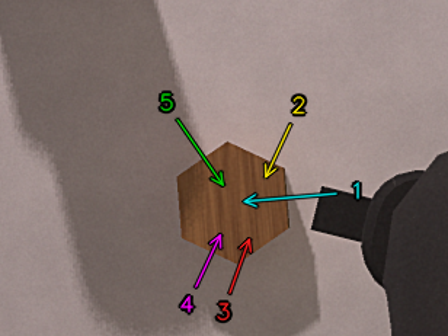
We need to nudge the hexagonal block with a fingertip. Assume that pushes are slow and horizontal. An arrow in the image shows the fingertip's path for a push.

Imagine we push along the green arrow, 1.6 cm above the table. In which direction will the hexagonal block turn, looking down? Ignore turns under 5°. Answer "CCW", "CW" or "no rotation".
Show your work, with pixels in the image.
The push goes from [177, 119] to [222, 184].
In the image, it goes mostly down.
The center of mass is at [234, 202].
The push's line passes through the center of mass.
Pushing down, through the center of mass, slides it with almost no turn.
Answer: no rotation
